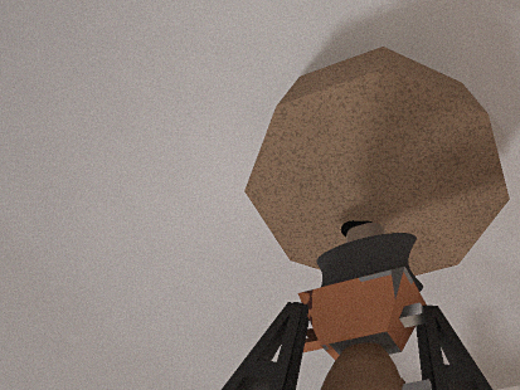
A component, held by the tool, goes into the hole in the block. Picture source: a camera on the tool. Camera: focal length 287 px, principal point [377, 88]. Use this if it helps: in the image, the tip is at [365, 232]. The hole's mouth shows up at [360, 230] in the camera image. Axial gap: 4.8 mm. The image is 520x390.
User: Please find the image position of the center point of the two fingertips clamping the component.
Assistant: [363, 309]

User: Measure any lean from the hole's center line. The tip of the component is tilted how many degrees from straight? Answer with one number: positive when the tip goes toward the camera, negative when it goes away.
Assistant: +5°

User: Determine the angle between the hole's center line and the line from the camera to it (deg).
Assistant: 47

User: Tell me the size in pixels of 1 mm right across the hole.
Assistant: 2.7

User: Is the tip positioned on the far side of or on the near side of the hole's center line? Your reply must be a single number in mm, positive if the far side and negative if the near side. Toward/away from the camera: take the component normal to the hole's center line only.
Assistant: -4

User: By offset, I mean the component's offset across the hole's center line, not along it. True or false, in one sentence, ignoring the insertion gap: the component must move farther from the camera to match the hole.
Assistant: True, it must move farther from the camera.

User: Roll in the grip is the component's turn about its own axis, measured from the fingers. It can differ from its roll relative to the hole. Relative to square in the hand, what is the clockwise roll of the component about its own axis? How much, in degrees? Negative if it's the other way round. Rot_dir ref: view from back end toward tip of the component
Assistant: -24

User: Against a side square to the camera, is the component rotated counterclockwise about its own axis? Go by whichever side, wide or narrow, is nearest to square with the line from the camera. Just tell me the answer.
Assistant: yes

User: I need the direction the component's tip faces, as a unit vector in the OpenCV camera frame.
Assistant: [0.00, -0.44, 0.90]

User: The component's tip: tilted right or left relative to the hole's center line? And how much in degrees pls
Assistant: 0°

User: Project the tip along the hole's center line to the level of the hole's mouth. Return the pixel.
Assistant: [366, 221]

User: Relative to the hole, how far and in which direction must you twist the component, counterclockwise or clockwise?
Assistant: Twist it 24° clockwise.

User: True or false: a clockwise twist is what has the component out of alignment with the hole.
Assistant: False
